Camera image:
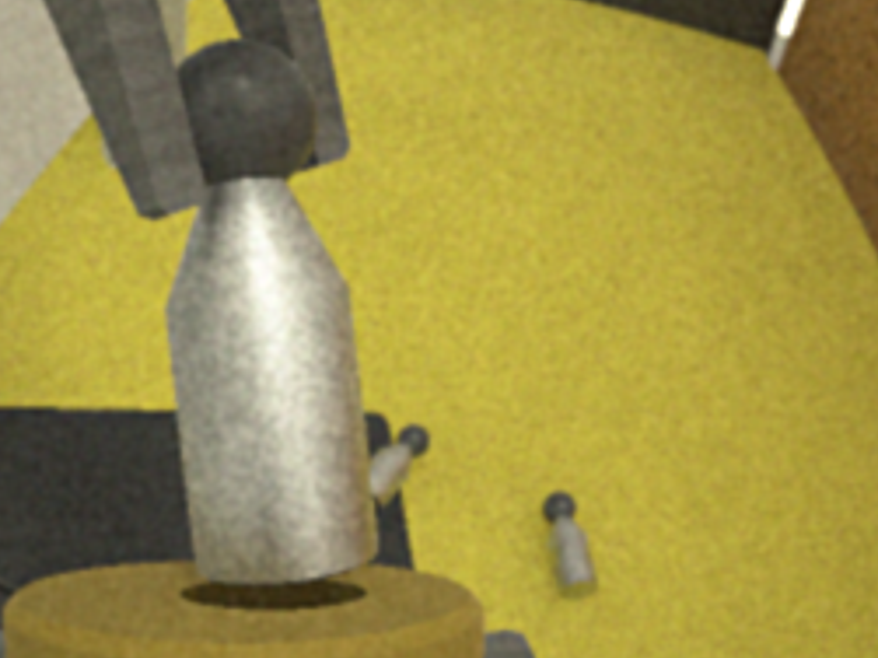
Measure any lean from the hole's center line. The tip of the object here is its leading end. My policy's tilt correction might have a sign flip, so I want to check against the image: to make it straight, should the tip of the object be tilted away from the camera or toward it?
The tip should be tilted toward the camera.

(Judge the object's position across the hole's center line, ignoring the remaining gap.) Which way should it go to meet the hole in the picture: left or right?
Left

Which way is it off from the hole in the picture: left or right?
Right

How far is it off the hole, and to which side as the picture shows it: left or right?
1.8 mm to the right

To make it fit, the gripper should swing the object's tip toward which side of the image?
Left

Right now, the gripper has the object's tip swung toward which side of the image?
Right
